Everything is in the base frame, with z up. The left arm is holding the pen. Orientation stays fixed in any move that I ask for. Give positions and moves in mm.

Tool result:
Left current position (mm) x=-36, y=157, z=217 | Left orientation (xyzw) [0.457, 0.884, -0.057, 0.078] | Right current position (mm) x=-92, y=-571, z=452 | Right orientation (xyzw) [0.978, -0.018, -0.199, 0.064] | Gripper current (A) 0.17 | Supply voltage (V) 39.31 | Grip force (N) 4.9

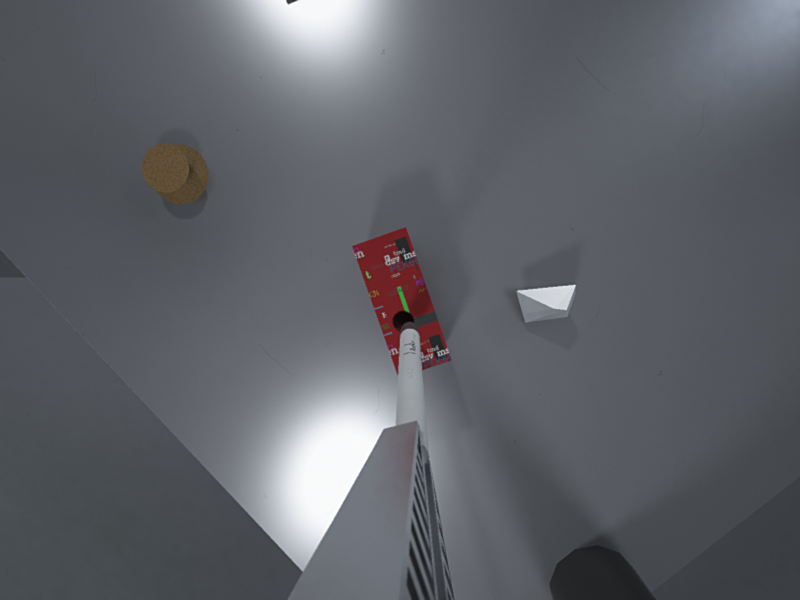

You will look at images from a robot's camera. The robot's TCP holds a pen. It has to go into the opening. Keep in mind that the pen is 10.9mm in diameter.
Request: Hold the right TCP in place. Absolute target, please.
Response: x=-92, y=-571, z=452
